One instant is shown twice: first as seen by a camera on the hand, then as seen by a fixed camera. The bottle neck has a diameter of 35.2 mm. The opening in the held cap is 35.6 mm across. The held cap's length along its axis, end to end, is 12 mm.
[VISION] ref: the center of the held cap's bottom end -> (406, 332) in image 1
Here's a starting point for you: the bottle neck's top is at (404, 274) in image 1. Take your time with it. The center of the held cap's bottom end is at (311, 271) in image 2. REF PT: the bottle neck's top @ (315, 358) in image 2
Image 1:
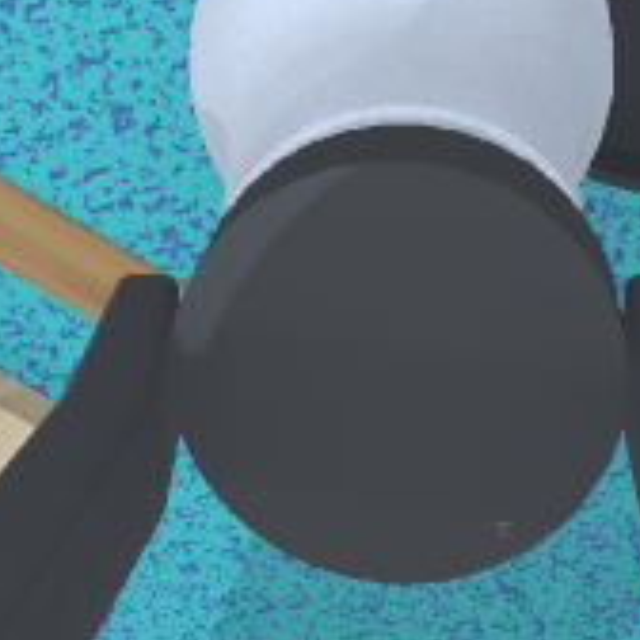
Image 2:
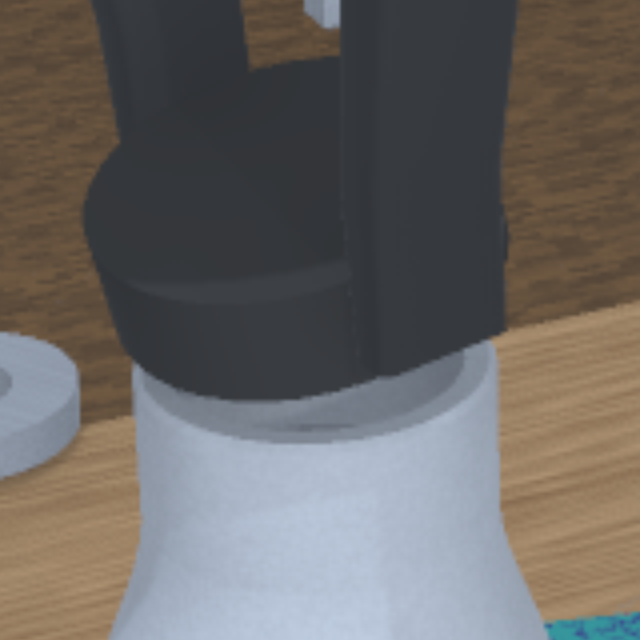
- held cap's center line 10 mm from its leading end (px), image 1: (399, 376)
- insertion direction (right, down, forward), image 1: [-0.03, -0.62, 0.78]
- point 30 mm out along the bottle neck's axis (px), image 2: (304, 70)
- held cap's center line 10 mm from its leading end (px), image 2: (288, 187)
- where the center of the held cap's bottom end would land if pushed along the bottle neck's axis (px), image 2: (314, 357)
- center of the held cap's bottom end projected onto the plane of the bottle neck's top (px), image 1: (405, 274)
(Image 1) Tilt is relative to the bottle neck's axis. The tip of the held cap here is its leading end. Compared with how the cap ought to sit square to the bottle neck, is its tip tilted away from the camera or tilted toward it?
Away from the camera
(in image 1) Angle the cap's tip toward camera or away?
toward
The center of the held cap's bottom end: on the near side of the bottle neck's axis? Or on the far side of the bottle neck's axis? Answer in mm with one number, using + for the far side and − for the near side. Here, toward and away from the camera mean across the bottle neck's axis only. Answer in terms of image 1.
0
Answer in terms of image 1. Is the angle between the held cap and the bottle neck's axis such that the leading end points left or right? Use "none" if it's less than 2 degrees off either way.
right
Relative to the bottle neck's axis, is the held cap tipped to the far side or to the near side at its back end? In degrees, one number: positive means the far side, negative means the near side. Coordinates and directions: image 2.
-11
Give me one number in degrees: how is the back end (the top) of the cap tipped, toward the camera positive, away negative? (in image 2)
+11°
